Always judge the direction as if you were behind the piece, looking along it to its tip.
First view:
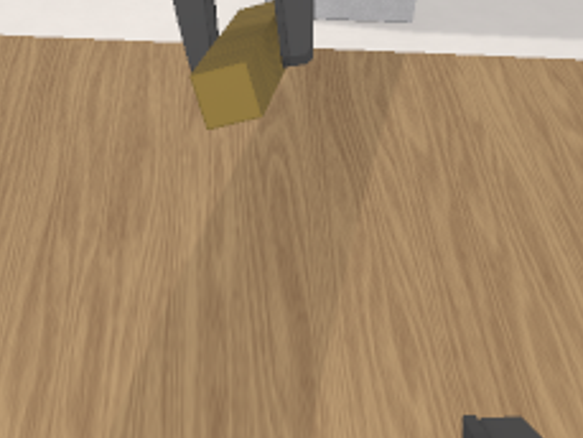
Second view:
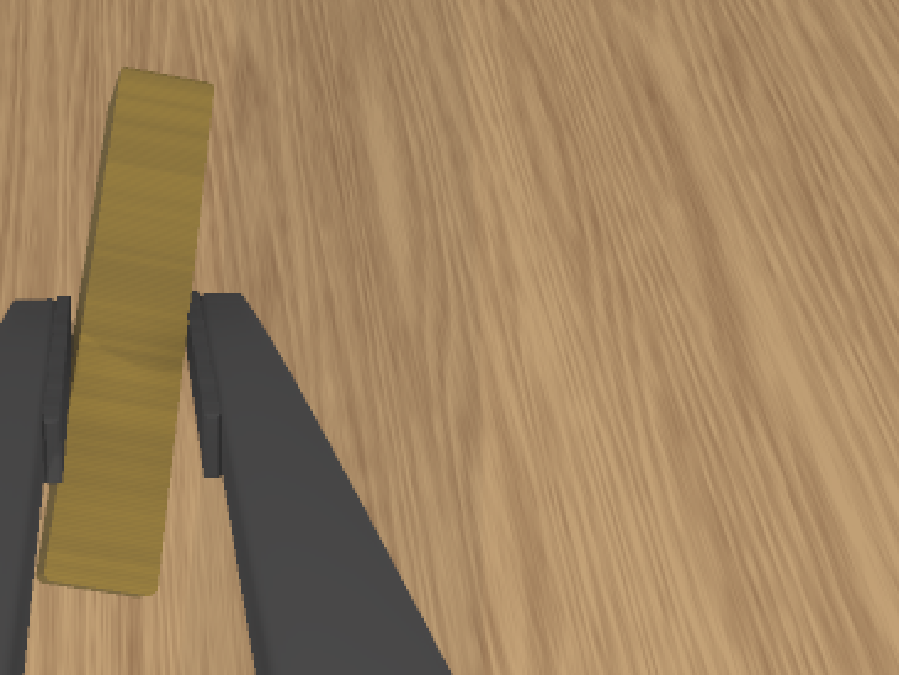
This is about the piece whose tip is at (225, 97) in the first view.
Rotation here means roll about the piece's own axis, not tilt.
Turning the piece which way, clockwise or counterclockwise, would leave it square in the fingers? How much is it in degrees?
Counterclockwise, 9°
